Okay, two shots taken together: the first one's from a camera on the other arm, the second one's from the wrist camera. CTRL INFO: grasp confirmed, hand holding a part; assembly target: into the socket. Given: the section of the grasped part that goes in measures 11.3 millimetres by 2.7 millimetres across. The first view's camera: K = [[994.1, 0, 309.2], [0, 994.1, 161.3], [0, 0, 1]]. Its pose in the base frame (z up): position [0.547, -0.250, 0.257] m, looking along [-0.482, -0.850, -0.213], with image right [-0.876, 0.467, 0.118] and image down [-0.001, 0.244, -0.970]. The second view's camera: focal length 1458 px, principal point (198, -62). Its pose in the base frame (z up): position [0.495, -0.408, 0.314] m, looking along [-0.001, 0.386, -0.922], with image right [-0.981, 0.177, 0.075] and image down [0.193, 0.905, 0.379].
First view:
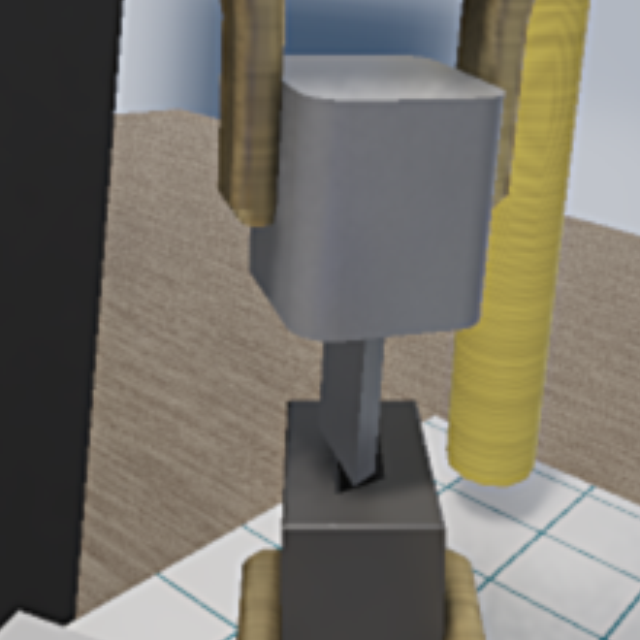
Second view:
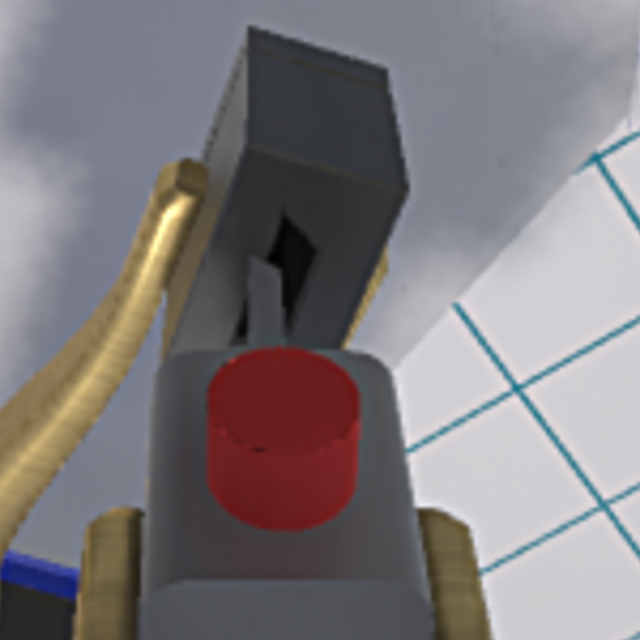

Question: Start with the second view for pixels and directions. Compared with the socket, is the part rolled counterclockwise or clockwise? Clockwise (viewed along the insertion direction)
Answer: Counterclockwise
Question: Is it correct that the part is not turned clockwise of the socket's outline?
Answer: Yes
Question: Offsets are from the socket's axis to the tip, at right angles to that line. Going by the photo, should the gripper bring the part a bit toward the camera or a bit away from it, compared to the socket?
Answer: A bit toward the camera, 1.2 mm.
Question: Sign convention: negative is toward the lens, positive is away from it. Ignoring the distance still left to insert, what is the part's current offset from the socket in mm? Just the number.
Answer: 1.2
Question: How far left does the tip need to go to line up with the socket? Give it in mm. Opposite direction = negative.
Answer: -1.5
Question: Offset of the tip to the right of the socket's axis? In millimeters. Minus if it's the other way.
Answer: -1.5
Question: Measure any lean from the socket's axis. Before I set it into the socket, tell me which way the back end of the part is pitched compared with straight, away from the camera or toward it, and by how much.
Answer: Away from the camera by 4°
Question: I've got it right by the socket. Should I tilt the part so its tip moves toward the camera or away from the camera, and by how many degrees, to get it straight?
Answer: Tip away from the camera, 4°
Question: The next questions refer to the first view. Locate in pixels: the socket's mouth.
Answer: (357, 454)
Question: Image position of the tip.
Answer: (347, 454)
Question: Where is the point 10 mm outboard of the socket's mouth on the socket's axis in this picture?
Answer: (358, 364)
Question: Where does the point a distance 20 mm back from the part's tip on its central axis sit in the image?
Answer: (360, 271)
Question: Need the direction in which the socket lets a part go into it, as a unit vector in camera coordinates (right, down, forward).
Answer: [0.00, 0.98, 0.22]
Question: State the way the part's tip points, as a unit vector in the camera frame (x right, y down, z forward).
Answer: [-0.05, 0.96, 0.27]
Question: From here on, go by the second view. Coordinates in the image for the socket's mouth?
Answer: (280, 286)
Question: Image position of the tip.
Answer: (263, 304)
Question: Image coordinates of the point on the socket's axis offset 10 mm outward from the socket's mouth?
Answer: (282, 356)
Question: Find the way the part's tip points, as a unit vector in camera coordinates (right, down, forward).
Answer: [0.01, -0.42, 0.91]
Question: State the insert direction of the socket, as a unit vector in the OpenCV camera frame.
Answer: [0.04, -0.35, 0.94]
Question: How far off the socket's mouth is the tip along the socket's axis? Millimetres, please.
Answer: 0.9 mm
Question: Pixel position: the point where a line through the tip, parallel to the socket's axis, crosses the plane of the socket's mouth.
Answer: (263, 298)
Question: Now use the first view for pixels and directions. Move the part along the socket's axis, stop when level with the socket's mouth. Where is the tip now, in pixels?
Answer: (347, 462)
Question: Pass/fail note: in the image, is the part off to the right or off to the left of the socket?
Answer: Off to the left
